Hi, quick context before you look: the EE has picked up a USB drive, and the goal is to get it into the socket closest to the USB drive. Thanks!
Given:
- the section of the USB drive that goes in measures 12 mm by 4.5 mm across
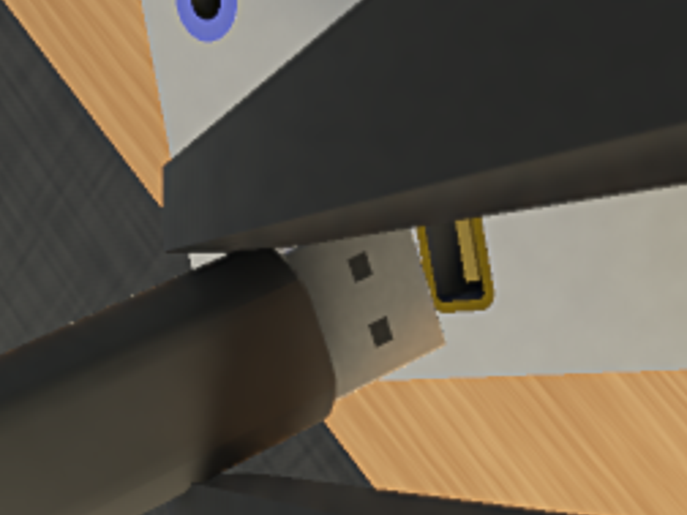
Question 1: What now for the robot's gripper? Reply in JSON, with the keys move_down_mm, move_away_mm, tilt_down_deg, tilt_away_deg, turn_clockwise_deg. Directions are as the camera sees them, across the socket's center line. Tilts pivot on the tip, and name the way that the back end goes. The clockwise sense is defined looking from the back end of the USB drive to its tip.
{"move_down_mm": -2.5, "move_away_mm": 7.4, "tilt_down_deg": -7, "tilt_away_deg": -16, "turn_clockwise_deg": 1}

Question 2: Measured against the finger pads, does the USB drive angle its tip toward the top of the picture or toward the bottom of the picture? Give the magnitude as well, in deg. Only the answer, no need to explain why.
22° up

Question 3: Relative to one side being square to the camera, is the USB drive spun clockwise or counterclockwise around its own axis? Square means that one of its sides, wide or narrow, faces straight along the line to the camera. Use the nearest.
clockwise

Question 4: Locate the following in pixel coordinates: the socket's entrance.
(449, 230)

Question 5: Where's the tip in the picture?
(408, 273)

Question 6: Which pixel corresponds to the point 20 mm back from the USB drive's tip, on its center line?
(203, 371)

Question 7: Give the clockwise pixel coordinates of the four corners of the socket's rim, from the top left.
(413, 162), (461, 154), (486, 299), (438, 302)

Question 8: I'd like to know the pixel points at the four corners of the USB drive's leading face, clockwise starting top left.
(368, 202), (403, 199), (449, 344), (413, 343)

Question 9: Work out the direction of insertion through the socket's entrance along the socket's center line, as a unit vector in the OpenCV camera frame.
[0.70, -0.21, 0.68]

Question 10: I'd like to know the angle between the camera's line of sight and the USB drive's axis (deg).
55

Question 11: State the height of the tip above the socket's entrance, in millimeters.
16.3

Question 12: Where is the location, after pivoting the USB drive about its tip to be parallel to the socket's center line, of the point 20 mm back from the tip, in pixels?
(235, 327)

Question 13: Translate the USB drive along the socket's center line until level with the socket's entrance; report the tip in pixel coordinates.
(525, 237)

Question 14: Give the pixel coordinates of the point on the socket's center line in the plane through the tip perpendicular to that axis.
(331, 264)
